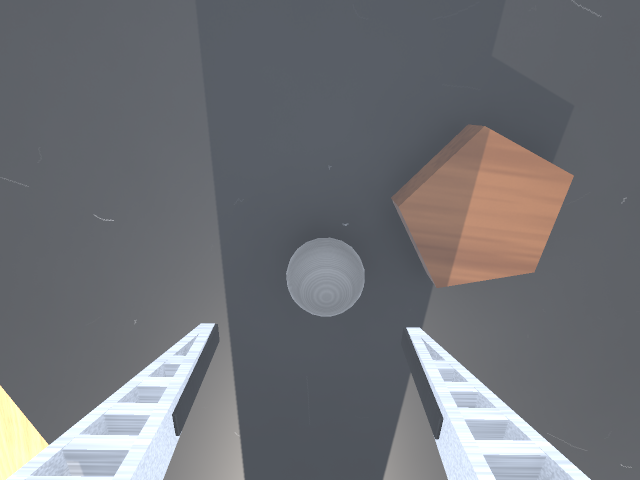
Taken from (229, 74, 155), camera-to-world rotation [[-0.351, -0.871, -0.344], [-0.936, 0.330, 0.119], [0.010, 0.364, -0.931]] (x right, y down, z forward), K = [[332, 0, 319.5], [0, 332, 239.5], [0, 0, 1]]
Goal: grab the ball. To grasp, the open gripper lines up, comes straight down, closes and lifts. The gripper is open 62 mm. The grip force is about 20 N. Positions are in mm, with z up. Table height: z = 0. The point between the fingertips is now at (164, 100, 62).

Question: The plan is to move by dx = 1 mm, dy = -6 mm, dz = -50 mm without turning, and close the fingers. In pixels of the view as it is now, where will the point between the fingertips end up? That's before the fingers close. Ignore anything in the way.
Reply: (323, 262)

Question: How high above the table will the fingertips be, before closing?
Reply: 12 mm

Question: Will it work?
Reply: Yes.

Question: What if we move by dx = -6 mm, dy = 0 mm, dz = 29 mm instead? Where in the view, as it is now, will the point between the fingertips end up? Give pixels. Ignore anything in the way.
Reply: (316, 418)

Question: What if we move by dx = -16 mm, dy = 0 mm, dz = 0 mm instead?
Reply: (326, 368)

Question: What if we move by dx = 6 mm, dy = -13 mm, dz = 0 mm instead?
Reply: (341, 308)

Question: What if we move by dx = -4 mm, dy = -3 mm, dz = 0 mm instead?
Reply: (324, 340)
